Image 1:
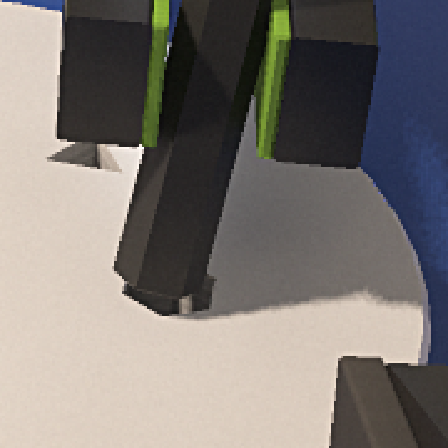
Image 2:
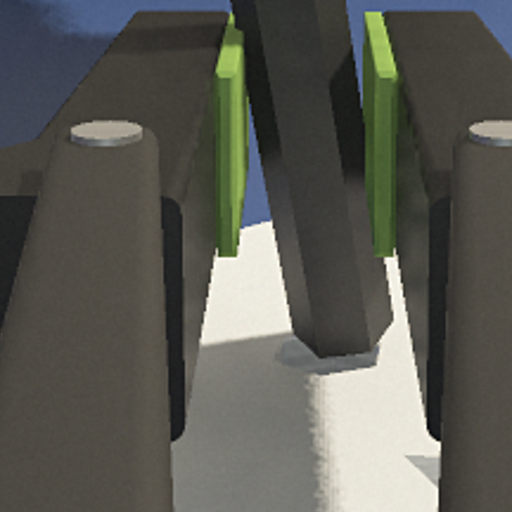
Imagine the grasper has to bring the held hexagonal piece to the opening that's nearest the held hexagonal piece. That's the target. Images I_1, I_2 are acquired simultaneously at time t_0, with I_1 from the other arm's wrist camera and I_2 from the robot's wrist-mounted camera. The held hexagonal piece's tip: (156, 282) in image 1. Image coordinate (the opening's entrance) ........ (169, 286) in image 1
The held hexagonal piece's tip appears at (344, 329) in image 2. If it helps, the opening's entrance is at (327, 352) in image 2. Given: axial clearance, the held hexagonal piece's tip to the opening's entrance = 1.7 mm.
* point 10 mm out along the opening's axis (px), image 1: (177, 218)
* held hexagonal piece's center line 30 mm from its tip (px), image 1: (217, 46)
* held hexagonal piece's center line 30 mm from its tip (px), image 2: (302, 88)
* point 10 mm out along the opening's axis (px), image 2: (328, 261)
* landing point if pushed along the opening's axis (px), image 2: (343, 345)
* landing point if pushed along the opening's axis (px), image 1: (155, 294)
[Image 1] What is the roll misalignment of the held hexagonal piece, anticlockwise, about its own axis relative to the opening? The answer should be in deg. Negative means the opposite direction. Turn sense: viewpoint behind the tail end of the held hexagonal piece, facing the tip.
-23
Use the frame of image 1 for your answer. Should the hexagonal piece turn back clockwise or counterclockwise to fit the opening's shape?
counterclockwise
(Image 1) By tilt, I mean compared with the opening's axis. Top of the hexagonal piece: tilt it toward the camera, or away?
Toward
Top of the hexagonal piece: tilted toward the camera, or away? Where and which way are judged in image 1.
Away
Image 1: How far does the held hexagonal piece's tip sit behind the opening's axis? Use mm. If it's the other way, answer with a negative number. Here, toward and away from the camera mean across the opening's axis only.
-2
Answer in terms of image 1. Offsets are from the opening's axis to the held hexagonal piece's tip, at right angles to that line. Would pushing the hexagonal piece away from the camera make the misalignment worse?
No
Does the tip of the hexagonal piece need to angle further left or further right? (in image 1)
Further right
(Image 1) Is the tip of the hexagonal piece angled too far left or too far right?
Too far left
